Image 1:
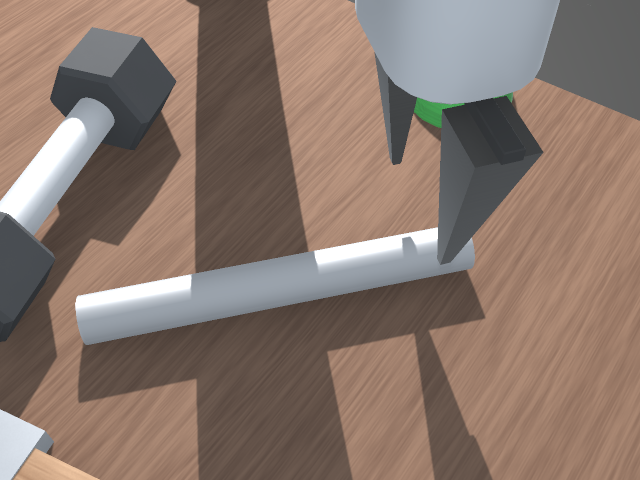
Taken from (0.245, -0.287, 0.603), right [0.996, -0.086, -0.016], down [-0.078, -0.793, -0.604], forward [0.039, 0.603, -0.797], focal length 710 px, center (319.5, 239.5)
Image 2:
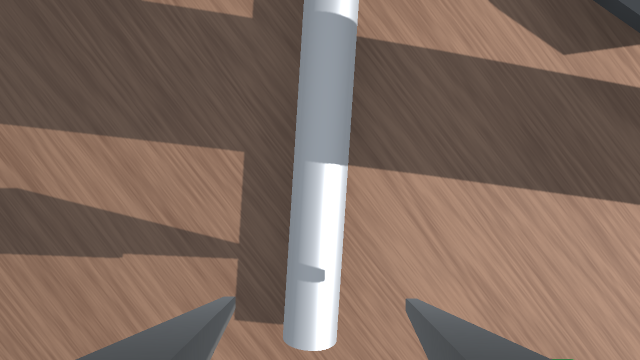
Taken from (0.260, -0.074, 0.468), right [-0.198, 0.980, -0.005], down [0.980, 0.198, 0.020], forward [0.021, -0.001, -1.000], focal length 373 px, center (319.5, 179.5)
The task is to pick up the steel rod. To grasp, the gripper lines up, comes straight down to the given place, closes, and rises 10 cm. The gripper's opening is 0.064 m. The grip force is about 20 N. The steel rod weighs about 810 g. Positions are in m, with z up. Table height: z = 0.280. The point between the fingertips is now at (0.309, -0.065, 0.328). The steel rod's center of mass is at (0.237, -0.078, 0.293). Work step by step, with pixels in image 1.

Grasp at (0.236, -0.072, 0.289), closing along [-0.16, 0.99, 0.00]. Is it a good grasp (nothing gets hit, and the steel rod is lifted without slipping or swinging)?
Open fingertips: (266, 231) and (292, 327)
Their height above the table: 0.009 m
Way in: clear.
The fingers overlap it by 0.016 m from their tips.
Width at the pads: 0.025 m
Once gripped, the pads press on it head-on.
Weight: about 810 g
Center of mass: (280, 281), 0.002 m horizontally from the middle of where it's gripped
The pads can hold that.
Answer: Yes.
